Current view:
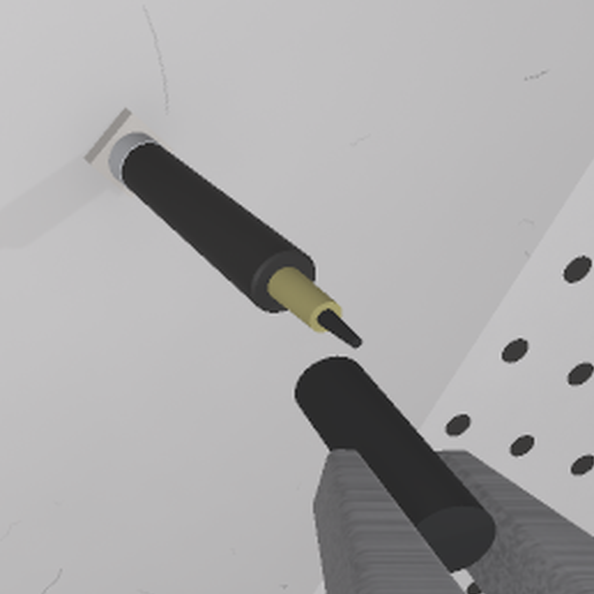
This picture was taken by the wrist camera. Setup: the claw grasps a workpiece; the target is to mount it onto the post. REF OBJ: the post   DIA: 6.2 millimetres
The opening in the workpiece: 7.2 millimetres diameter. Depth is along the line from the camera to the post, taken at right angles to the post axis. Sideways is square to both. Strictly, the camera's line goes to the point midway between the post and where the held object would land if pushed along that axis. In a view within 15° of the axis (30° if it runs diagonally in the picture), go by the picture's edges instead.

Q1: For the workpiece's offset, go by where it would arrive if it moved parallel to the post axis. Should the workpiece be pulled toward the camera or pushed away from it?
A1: pushed

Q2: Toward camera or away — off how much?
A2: 7.9 mm toward the camera.

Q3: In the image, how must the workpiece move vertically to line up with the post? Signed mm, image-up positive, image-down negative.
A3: +7.3 mm

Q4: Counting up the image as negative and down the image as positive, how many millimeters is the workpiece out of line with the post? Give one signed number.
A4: +7.3 mm

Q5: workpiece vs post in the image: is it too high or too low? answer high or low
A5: low

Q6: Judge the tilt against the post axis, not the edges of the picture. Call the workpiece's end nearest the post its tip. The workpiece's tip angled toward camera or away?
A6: away

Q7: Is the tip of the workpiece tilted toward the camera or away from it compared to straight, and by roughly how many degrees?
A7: Away from the camera, 6°

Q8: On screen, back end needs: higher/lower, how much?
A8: Higher, 5°
